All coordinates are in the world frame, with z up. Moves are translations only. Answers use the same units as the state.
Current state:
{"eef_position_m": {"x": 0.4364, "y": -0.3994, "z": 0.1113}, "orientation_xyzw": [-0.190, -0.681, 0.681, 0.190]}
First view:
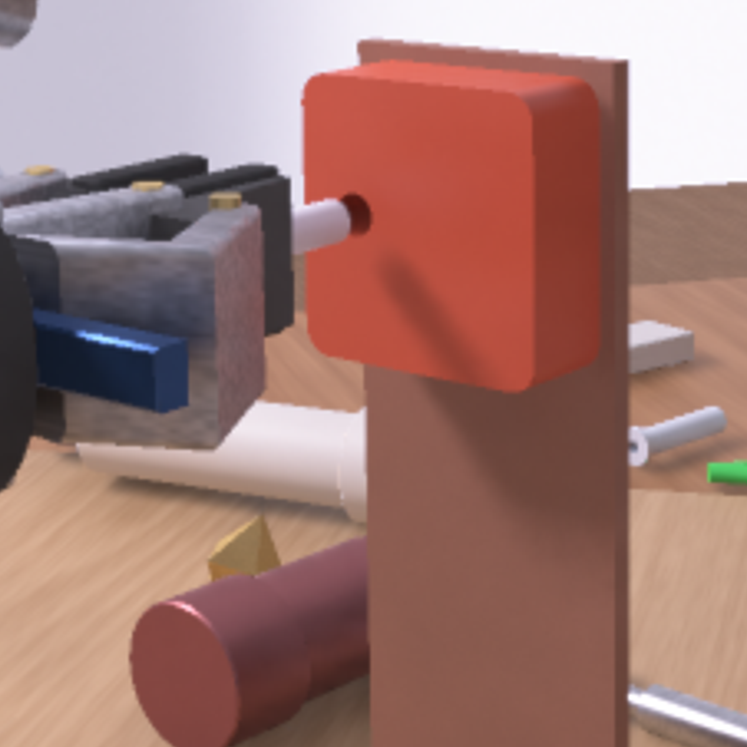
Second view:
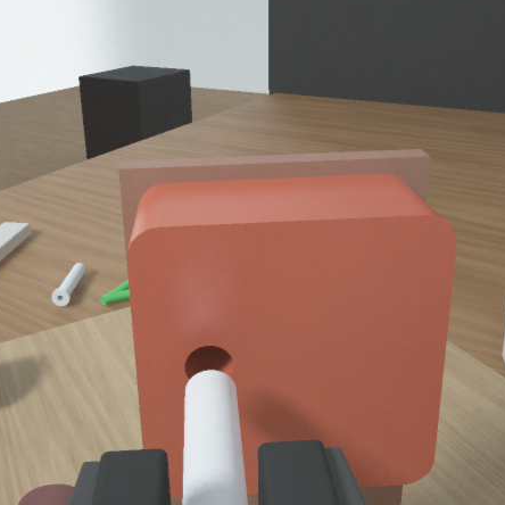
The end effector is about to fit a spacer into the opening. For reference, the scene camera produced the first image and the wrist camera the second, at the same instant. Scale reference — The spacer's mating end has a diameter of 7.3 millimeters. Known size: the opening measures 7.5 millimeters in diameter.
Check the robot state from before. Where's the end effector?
{"x": 0.4364, "y": -0.3994, "z": 0.1113}
